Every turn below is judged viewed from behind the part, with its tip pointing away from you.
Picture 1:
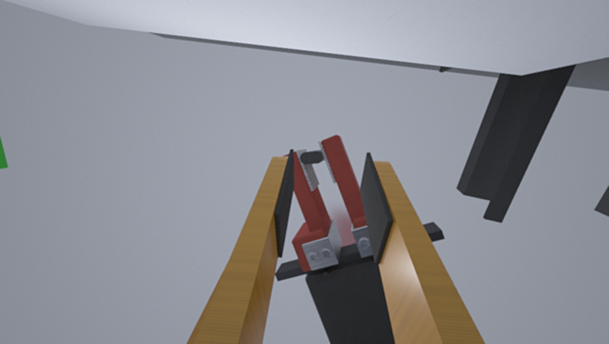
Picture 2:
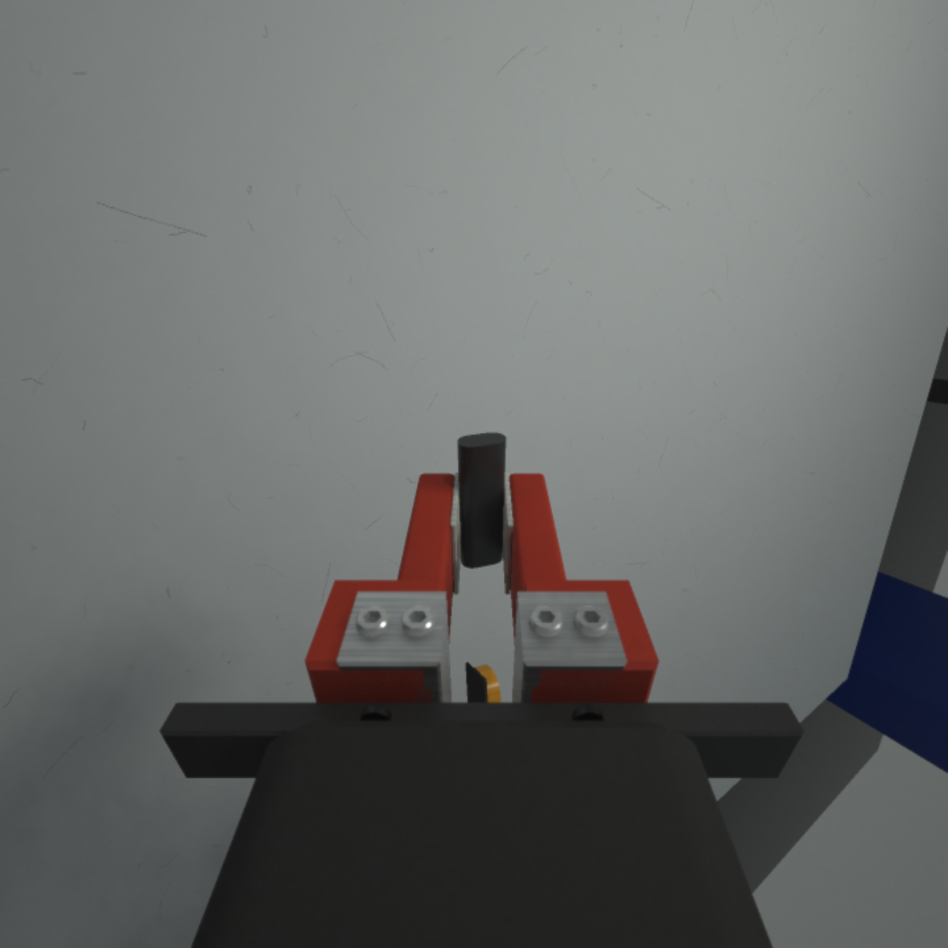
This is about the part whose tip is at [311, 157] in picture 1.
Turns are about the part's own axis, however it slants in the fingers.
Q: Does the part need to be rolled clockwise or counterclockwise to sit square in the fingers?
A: Clockwise
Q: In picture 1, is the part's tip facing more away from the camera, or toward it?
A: Toward
